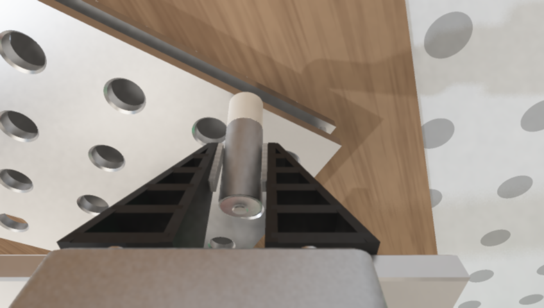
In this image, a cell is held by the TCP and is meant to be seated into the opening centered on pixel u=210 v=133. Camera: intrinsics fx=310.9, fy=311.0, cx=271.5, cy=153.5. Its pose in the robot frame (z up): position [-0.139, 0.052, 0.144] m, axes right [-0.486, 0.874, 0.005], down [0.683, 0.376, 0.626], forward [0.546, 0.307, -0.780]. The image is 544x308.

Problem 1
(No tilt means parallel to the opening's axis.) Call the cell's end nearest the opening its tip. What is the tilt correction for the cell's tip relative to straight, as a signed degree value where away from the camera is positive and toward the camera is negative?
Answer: +10°

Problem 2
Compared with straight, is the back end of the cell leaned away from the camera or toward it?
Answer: Away from the camera

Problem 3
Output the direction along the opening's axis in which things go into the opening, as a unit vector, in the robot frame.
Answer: [0.00, 0.00, -1.00]

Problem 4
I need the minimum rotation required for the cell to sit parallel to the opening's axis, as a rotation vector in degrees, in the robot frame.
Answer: [6, -9, 0]

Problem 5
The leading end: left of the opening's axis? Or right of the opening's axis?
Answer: right

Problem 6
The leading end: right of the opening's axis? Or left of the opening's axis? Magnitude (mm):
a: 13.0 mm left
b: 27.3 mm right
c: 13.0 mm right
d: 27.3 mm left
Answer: c

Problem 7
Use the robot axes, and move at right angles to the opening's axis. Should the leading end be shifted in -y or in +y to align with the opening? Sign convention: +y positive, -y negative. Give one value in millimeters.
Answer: -7.0

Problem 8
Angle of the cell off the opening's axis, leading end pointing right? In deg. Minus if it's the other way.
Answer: -3

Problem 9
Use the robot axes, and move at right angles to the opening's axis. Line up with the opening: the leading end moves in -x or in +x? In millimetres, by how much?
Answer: 24.6 mm +x

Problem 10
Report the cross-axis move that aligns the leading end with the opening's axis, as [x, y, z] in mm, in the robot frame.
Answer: [24.6, -7.0, 0.0]

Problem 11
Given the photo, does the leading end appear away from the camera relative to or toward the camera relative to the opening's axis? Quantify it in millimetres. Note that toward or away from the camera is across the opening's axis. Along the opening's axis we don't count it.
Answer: 22.1 mm toward

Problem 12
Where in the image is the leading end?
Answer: (246, 104)

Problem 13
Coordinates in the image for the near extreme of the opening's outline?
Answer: (212, 119)

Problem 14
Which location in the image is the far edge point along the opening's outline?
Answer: (208, 145)

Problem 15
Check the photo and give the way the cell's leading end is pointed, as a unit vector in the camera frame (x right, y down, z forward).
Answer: [-0.01, -0.76, 0.65]

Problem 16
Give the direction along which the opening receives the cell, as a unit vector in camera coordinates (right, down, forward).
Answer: [0.00, -0.63, 0.78]

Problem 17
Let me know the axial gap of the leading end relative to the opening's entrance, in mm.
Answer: 5.0

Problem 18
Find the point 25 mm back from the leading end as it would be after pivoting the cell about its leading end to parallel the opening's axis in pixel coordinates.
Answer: (242, 139)

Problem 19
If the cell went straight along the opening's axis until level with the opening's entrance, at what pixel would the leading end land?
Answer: (247, 99)

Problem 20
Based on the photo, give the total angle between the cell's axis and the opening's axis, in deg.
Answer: 11
